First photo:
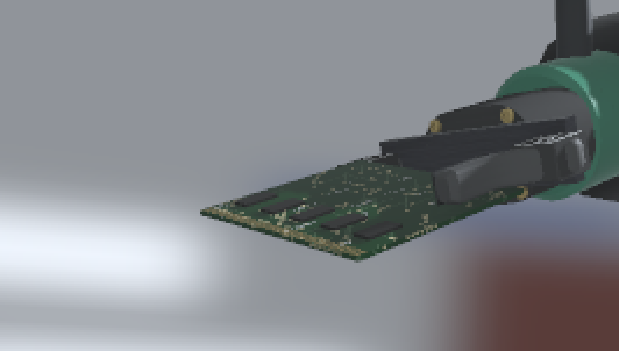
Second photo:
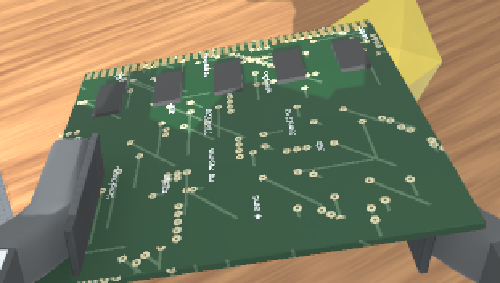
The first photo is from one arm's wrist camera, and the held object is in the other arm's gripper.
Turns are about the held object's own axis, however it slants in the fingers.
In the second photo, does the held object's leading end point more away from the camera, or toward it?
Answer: away
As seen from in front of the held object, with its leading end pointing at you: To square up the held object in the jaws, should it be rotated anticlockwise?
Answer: yes
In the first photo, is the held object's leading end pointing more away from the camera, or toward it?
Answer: toward
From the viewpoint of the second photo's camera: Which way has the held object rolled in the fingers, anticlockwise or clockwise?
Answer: anticlockwise
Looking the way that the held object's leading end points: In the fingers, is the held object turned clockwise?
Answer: no
